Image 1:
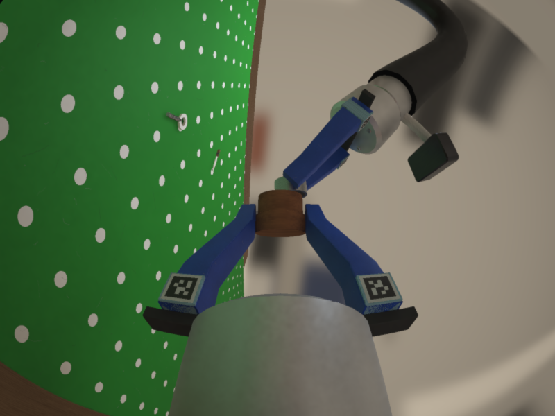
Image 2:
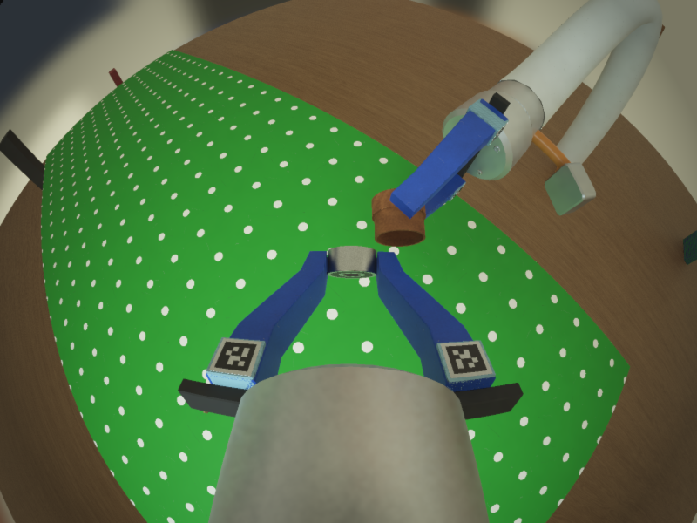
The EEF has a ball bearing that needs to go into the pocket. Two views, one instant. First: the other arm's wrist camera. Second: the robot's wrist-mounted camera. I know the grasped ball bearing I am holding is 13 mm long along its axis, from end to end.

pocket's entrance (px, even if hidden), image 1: [280, 197]
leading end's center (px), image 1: [291, 195]
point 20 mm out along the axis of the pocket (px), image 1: [280, 172]
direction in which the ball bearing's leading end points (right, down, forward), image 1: [0.05, 0.96, -0.26]
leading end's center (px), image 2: [352, 252]
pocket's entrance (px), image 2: [400, 238]
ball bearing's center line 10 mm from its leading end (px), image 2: [352, 269]
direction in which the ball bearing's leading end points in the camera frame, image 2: [0.01, -0.98, 0.19]
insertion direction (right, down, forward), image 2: [0.01, -0.97, 0.24]
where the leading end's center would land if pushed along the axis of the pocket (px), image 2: [352, 232]
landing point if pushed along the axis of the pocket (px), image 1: [291, 208]
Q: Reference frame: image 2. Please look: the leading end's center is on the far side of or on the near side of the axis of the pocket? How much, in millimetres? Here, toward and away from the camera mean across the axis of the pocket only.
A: 12 mm to the near side
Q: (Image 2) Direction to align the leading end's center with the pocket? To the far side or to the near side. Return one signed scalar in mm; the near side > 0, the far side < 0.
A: -12
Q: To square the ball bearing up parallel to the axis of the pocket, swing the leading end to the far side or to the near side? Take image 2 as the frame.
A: far side
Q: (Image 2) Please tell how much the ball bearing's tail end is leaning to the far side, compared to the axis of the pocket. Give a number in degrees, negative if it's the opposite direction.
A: 3
